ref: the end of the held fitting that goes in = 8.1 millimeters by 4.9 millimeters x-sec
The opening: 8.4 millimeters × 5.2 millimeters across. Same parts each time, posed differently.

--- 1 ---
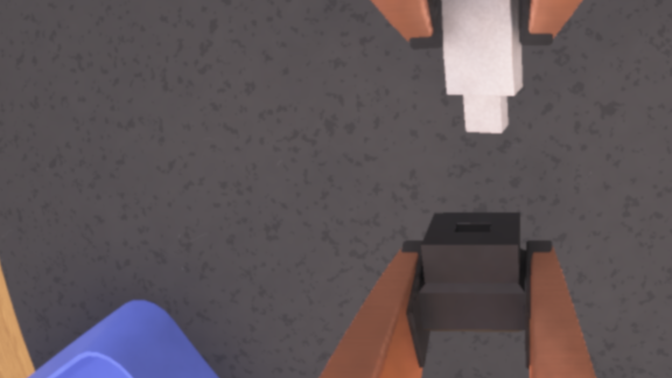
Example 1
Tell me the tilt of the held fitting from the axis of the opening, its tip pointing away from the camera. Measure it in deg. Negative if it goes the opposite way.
+6

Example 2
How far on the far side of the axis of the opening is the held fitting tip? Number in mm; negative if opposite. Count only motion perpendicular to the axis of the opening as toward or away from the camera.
-3.3

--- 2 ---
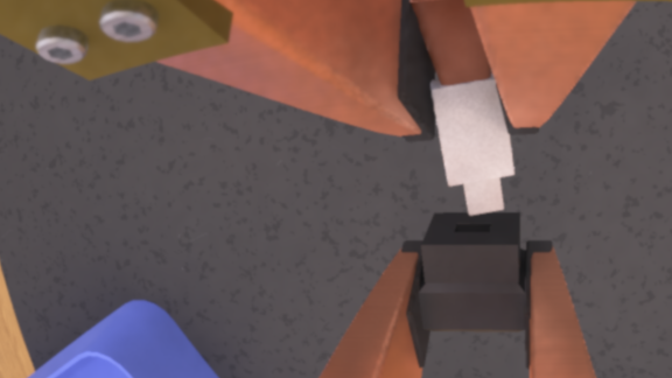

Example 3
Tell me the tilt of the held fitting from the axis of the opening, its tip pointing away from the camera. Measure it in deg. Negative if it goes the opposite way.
+7

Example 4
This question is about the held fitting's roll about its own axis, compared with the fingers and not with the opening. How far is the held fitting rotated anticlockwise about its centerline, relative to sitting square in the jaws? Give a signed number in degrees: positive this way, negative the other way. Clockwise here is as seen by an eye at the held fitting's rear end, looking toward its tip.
+11

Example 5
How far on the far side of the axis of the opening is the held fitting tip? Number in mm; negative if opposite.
-2.8

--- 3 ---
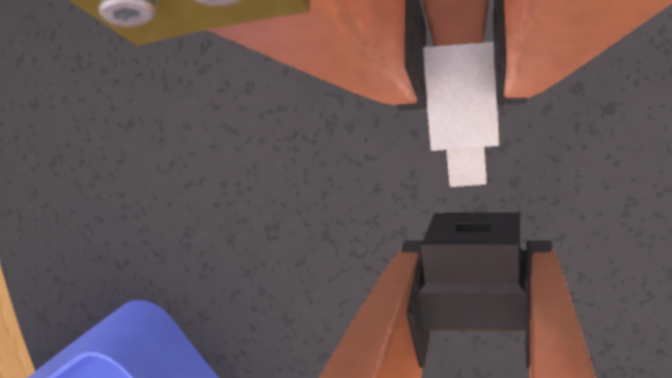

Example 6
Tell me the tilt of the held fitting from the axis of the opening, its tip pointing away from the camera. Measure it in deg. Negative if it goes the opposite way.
-3

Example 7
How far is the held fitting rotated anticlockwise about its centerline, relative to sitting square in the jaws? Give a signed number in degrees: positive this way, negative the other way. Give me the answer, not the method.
0

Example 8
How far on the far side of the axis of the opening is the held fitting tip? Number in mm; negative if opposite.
-3.6

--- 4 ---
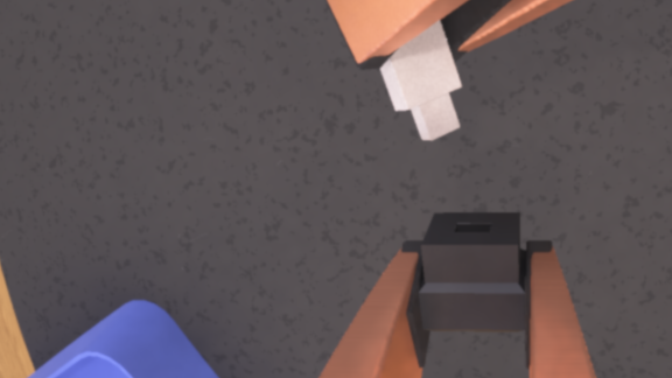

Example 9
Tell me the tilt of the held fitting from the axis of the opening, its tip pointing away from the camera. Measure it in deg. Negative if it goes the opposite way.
-3

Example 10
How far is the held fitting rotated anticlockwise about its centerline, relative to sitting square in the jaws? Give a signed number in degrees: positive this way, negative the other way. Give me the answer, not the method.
-19

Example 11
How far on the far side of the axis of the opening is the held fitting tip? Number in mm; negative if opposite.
+4.9

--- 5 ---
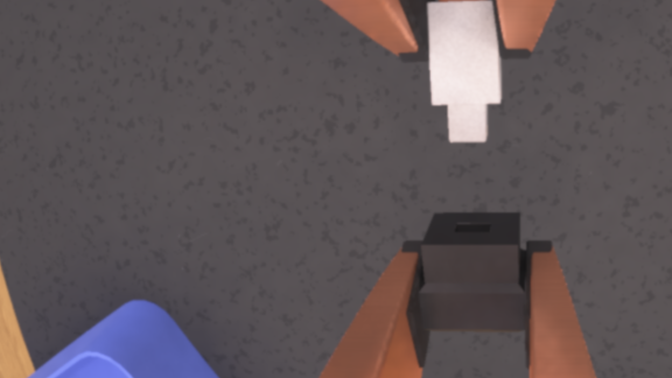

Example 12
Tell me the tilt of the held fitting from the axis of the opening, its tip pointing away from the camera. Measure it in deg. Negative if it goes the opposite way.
0

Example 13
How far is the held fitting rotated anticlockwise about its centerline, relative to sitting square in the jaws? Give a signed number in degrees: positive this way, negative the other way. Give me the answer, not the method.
0

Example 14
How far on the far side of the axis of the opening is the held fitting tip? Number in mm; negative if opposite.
0.0

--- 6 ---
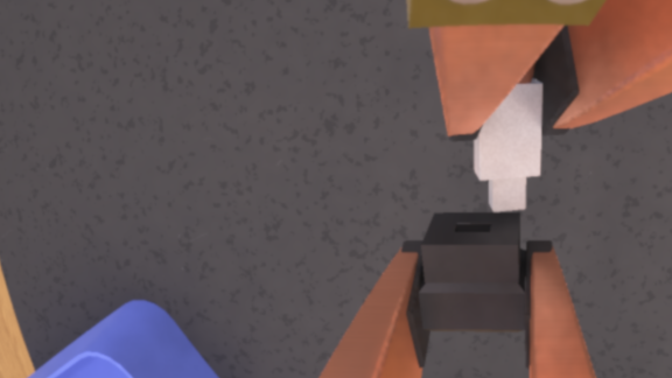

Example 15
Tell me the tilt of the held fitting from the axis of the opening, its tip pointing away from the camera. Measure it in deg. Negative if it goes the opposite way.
0

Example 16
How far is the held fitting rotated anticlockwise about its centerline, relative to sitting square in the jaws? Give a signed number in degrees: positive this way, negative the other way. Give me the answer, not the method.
0

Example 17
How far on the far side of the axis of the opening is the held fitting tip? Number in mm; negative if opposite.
+5.0

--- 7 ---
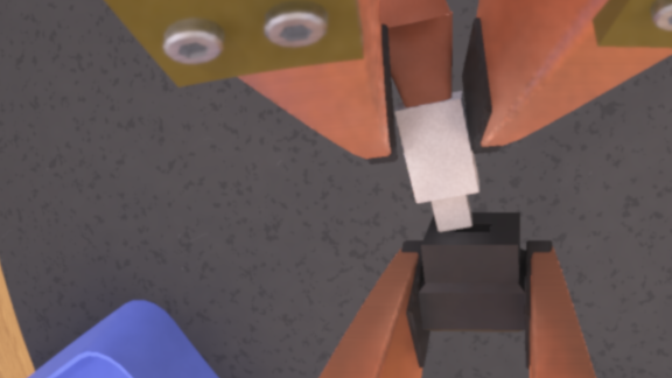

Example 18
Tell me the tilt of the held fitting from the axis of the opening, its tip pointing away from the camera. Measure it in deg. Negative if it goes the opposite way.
+2

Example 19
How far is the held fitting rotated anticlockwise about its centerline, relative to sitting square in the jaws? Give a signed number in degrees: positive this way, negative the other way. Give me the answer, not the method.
-9

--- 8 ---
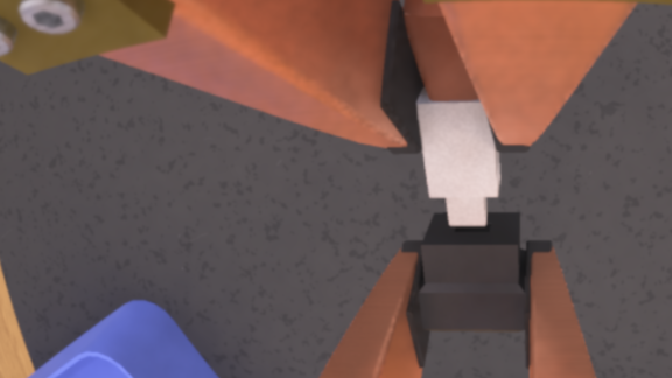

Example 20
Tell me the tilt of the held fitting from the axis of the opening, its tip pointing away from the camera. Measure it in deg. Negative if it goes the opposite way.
+15

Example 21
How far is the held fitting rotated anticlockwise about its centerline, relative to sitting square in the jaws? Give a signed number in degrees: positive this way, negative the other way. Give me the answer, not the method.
0

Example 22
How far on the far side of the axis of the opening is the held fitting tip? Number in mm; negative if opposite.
-6.9
